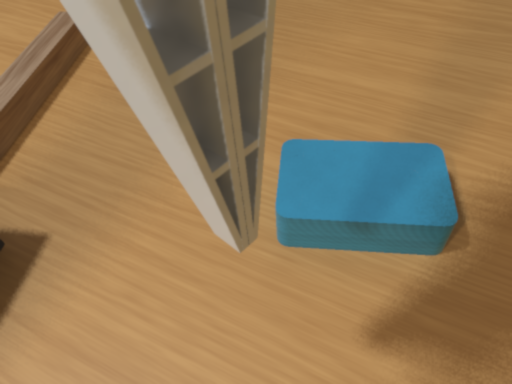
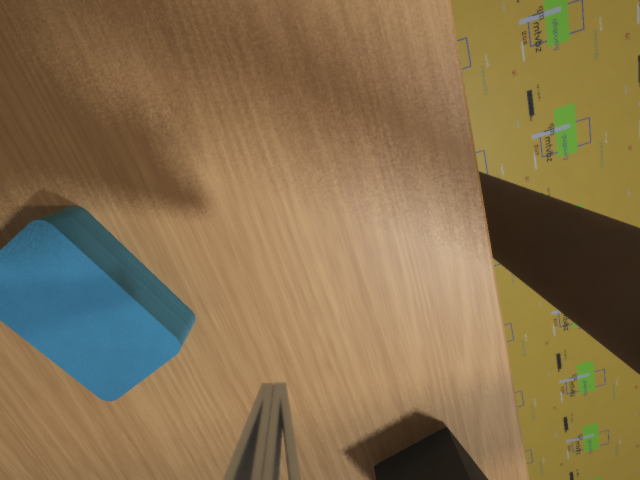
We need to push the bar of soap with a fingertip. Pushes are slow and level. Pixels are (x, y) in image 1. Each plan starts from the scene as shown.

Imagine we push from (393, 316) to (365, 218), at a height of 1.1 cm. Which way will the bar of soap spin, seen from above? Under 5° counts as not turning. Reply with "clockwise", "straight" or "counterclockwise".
straight

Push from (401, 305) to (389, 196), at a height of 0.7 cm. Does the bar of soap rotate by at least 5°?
Yes.
